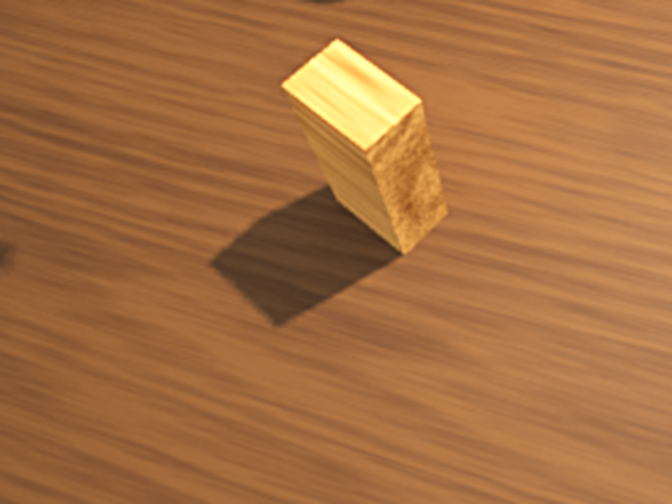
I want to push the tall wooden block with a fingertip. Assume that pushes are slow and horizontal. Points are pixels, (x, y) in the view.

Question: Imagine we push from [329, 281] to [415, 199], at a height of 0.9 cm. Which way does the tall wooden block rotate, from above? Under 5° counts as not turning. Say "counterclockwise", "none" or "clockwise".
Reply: counterclockwise
